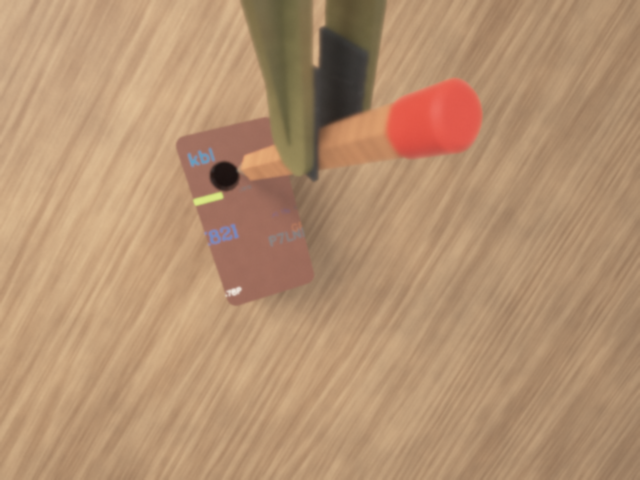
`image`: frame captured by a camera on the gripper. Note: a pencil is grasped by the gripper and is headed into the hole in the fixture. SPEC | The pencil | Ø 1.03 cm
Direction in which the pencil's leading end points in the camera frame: [-0.47, -0.11, 0.87]
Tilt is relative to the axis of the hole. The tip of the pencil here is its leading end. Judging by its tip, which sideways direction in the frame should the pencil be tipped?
Right
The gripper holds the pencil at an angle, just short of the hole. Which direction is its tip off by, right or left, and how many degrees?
Left, 15 degrees
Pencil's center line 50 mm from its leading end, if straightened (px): [241, 174]
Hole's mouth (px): [225, 176]
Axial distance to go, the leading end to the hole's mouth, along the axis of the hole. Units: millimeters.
Hard to tell from nearly end-on: about 0 to 15 mm. A side view would help.
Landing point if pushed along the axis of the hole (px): [238, 170]
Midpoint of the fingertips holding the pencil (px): [318, 156]
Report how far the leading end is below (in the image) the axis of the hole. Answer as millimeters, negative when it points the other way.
-2.4
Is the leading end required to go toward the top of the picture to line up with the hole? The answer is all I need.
No
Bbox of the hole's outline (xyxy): [209, 161, 240, 191]
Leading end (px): [238, 170]
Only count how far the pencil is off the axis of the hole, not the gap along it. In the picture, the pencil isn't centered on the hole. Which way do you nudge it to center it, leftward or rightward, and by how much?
Leftward, 5.4 mm
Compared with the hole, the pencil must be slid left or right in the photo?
Left
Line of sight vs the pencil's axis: 17 degrees
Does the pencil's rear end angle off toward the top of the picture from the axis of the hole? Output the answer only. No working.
Yes
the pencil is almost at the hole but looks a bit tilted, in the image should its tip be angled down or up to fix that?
its tip should be angled up.
